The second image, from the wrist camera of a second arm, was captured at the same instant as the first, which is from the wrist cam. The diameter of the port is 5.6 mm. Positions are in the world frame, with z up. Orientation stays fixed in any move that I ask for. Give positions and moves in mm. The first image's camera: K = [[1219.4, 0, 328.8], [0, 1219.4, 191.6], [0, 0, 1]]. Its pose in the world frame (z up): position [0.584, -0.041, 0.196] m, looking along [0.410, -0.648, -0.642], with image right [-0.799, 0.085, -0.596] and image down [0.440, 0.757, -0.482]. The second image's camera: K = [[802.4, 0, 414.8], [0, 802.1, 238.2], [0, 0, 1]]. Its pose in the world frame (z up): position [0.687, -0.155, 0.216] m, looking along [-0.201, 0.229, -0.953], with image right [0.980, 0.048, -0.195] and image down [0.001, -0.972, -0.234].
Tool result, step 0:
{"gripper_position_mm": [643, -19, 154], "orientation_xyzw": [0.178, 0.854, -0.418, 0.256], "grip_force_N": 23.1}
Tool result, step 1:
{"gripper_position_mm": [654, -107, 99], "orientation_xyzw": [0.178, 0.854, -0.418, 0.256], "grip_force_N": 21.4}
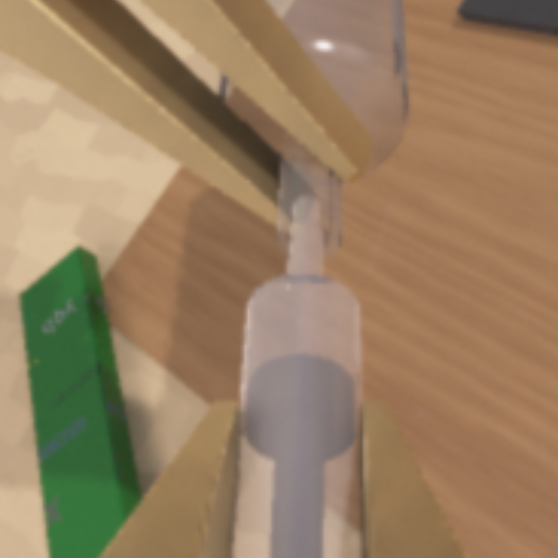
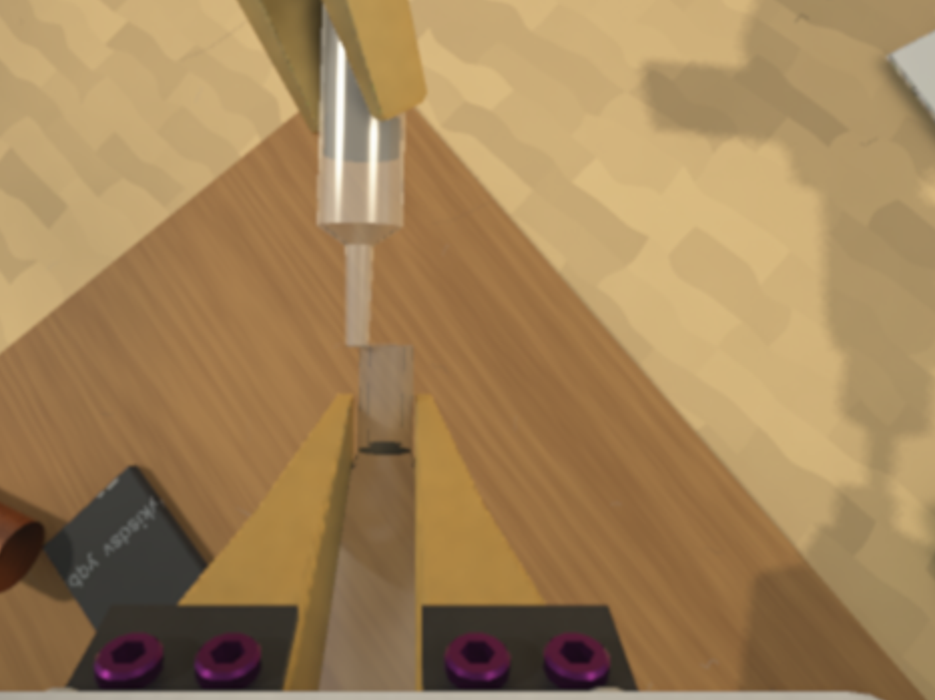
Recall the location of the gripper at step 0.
[643, -19, 154]
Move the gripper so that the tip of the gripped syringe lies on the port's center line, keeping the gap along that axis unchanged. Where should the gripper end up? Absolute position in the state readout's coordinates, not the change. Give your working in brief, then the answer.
Now at [654, -107, 99]
Move by [4, 1, -5]
x: 654 + 4 = 658
y: -107 + 1 = -106
z: 99 - 5 = 94
Answer: [658, -106, 94]
